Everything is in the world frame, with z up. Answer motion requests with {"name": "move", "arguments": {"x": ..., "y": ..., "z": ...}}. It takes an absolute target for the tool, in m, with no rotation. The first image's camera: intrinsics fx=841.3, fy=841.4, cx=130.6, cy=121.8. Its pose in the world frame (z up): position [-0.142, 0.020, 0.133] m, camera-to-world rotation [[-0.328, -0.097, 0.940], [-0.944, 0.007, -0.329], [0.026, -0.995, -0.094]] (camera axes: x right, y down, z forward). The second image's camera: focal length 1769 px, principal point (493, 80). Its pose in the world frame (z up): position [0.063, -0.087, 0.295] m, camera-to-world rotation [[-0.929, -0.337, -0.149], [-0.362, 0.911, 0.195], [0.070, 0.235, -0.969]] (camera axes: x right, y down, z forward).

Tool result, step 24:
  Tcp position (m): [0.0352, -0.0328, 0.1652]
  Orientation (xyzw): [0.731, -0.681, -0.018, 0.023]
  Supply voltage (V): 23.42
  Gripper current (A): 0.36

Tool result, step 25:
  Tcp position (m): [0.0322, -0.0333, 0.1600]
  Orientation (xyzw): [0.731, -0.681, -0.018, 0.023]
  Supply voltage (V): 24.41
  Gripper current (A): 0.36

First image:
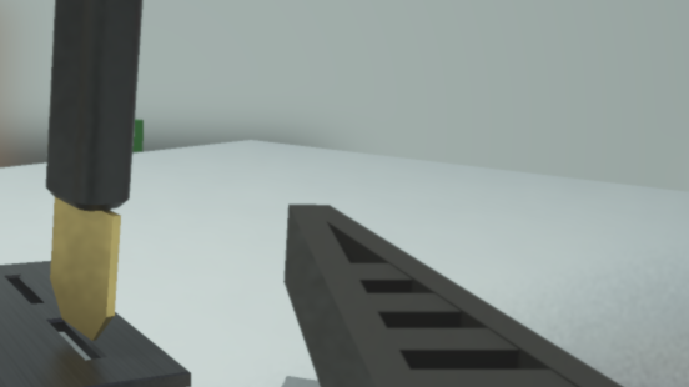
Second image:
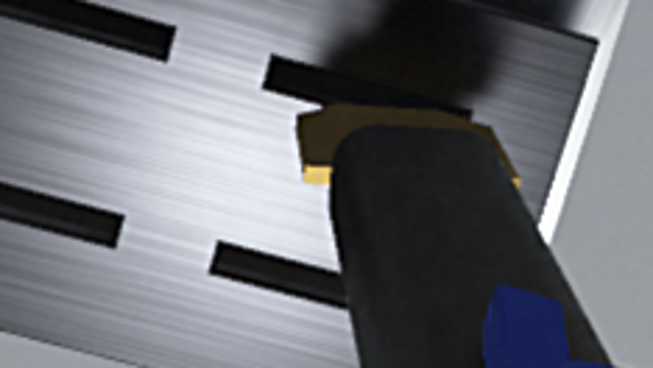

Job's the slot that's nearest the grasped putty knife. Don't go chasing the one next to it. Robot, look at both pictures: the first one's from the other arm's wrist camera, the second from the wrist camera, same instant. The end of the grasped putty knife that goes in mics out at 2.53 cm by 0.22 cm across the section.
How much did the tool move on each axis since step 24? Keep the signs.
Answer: [-0.0030, -0.0005, -0.0052]
